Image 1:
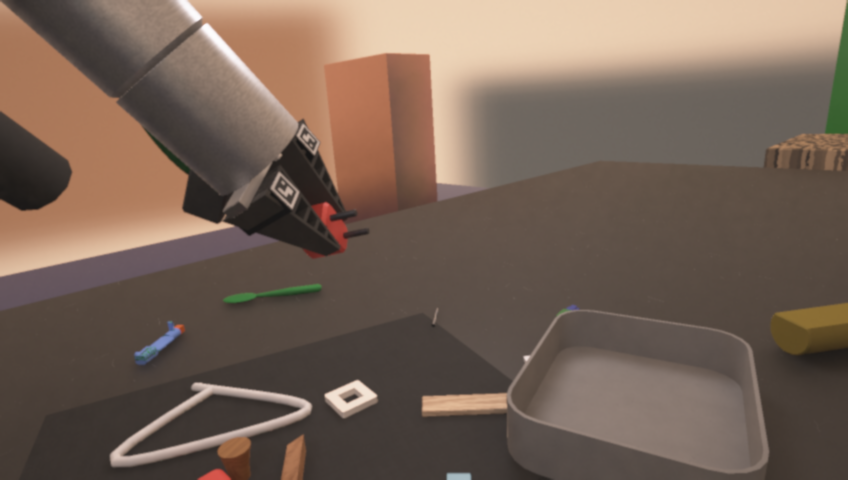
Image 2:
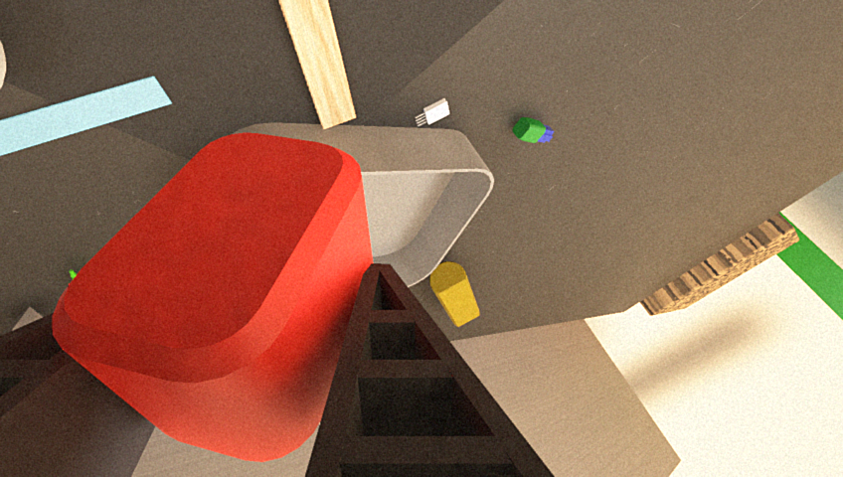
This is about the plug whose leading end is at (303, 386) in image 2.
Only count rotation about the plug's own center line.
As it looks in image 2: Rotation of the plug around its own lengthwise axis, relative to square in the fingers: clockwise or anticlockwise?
Clockwise
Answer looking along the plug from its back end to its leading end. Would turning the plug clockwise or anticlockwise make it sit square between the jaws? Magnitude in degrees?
Anticlockwise, 14°
